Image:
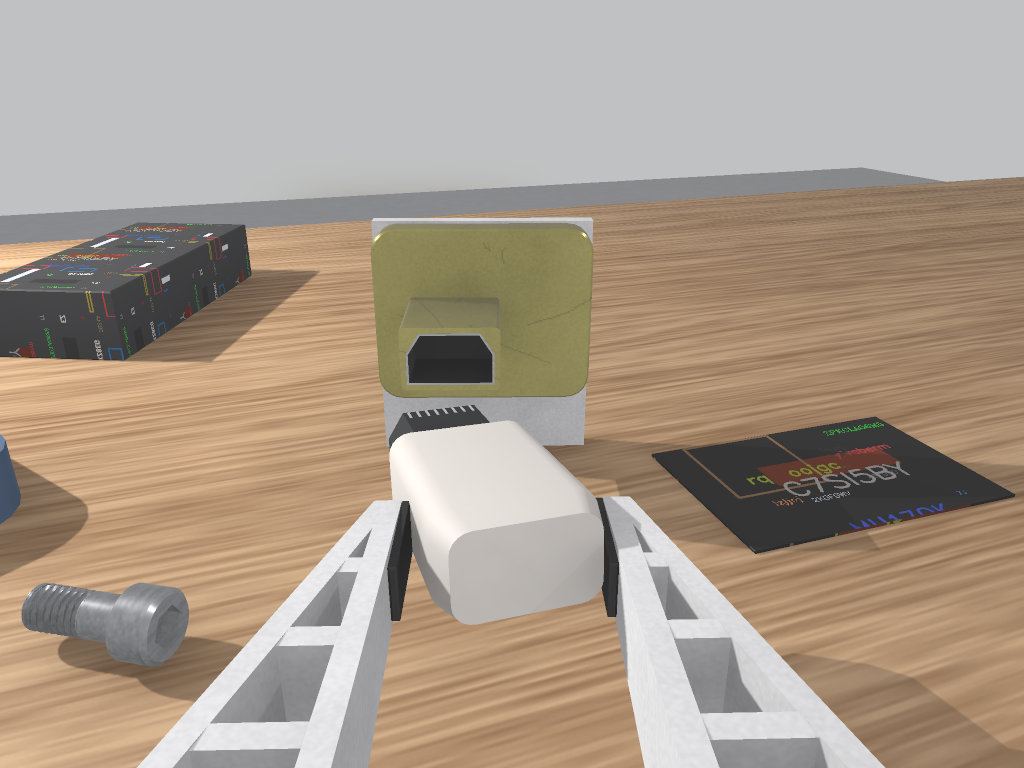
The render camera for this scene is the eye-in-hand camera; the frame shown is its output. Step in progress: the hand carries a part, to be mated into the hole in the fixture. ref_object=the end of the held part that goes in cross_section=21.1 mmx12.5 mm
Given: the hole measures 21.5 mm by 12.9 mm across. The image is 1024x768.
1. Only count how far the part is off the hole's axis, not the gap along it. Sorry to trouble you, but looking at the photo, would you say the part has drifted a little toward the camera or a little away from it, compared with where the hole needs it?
away

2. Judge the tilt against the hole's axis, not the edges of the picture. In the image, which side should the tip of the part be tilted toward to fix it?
Right

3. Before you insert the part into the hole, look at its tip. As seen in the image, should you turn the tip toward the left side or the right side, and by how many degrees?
The right side, 15 degrees

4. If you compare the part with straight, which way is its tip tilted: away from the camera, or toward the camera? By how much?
Away from the camera, 10 degrees

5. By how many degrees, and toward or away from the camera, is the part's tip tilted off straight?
10 degrees, away from the camera.
